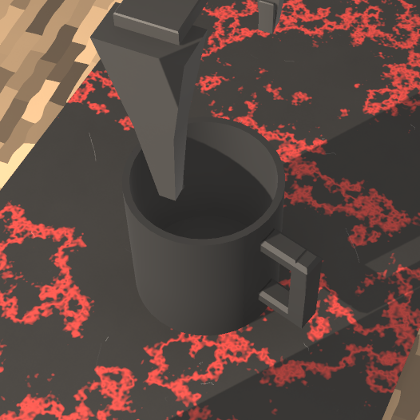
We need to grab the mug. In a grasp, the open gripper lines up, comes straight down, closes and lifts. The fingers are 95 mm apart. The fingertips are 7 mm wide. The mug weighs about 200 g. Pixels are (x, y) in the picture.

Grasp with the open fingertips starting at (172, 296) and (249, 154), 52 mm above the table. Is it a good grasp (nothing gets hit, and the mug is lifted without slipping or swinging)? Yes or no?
Yes
